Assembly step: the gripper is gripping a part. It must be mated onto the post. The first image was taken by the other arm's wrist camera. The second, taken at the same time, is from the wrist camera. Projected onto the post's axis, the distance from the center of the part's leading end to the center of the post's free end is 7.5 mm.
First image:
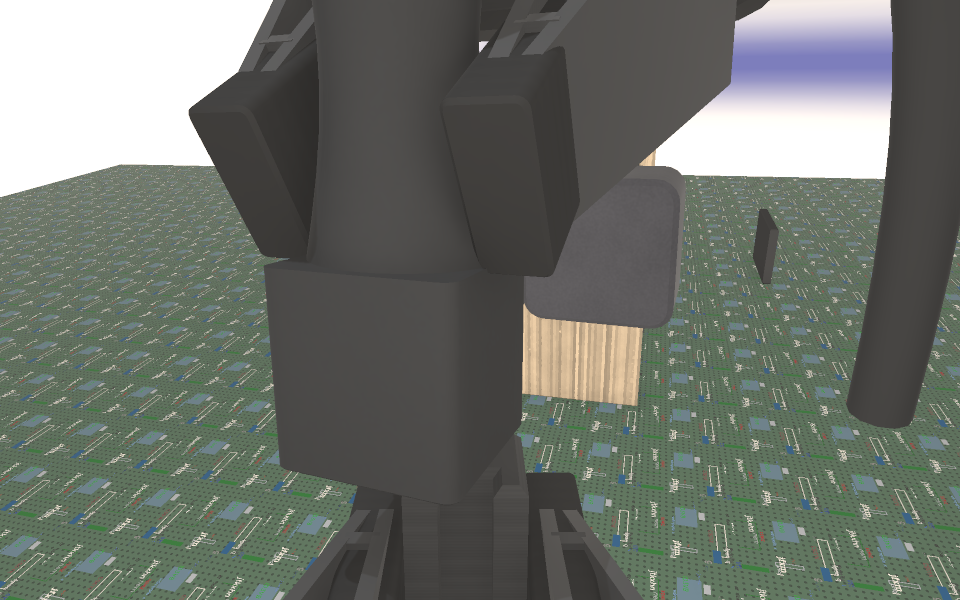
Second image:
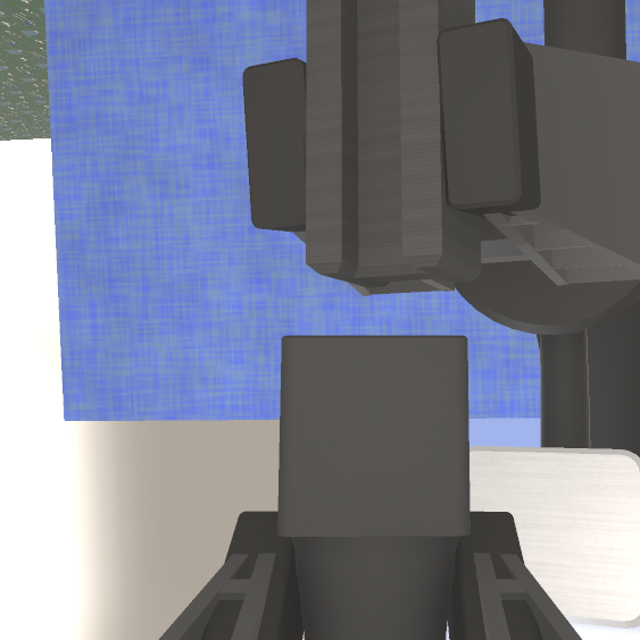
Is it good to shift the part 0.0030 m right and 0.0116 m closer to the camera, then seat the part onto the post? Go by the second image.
Not yet. Twist the part 22° counterclockwise, as seen from its tail end. Then make that move, and guide it straight on.
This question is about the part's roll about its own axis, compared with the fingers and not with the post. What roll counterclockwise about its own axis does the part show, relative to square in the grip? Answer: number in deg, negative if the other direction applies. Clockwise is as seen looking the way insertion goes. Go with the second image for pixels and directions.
0
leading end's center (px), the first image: (409, 443)
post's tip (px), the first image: (466, 457)
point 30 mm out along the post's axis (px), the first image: (465, 256)
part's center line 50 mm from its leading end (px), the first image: (397, 25)
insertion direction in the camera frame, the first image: [0.00, 0.96, 0.27]
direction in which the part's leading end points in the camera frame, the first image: [0.00, 0.97, 0.24]
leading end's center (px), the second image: (376, 342)
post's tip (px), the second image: (398, 278)
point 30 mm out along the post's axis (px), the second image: (401, 522)
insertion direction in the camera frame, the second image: [-0.01, -0.99, 0.11]
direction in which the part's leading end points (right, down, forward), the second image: [0.00, -0.99, 0.14]
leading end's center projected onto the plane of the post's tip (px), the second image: (376, 289)
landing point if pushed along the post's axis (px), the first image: (410, 494)
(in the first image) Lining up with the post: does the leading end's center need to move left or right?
right
